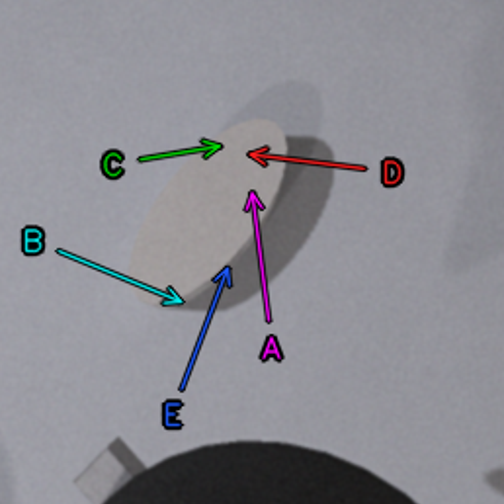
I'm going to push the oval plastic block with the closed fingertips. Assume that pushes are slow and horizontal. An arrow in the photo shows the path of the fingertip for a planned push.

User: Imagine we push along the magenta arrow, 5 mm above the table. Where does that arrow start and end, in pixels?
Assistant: From (268, 320) to (252, 193)

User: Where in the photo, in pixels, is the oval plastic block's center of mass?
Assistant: (210, 214)

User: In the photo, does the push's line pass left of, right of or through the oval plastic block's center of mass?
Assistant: Right of it

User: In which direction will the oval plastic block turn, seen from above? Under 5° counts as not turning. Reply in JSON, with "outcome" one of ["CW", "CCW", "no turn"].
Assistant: {"outcome": "CCW"}
